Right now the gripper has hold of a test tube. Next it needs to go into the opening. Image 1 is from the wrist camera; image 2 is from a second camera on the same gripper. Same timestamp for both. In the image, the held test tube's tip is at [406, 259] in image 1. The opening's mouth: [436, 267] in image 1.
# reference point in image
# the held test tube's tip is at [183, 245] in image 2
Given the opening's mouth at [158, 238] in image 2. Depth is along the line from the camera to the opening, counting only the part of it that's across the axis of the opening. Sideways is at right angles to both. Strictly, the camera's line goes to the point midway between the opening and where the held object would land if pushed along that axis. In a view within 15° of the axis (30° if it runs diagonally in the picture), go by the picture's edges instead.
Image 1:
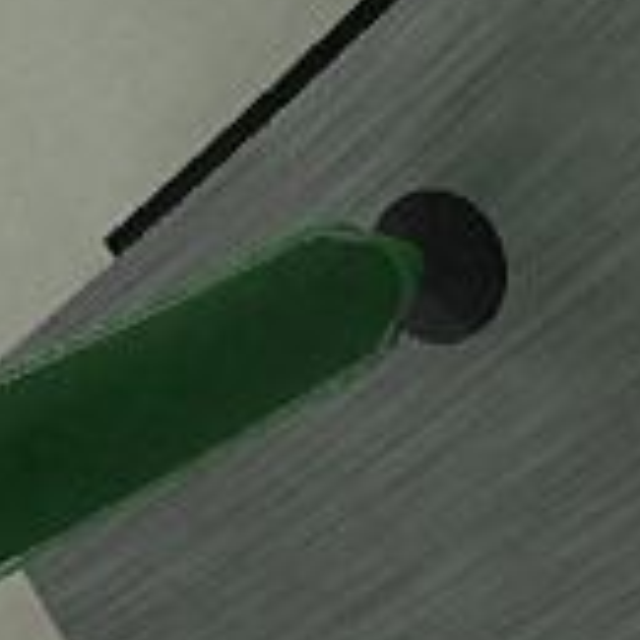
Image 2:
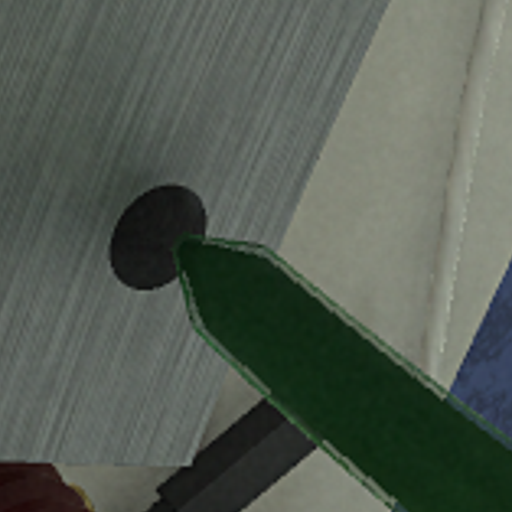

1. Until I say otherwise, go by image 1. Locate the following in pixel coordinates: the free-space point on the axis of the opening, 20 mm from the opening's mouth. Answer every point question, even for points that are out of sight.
[280, 345]

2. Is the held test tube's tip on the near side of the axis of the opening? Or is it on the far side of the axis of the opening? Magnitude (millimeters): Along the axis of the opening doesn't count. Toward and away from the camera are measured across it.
Far side, 1 mm

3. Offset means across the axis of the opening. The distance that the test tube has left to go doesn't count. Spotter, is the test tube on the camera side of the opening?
No

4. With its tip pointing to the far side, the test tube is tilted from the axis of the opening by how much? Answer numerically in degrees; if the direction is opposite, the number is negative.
1

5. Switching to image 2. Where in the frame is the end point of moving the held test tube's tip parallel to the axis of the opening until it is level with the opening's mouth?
[172, 236]

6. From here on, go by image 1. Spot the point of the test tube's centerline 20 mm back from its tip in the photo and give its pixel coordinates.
[255, 343]

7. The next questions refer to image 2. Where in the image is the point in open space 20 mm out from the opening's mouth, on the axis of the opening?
[278, 338]

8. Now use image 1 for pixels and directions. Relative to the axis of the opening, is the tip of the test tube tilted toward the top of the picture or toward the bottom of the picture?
Up

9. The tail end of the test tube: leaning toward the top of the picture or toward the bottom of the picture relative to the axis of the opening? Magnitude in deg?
Down, 2°

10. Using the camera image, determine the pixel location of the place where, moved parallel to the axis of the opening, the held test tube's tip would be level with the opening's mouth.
[419, 252]

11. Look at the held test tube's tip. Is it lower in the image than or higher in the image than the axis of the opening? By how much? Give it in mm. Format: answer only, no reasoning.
Higher, 2 mm

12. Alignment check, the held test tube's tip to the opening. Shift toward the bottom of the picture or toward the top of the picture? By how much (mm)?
Down, 2 mm

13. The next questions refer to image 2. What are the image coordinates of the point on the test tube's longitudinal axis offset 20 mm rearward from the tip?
[299, 348]

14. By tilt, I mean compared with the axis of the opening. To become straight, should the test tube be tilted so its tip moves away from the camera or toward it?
It should be tilted so its tip moves toward the camera.
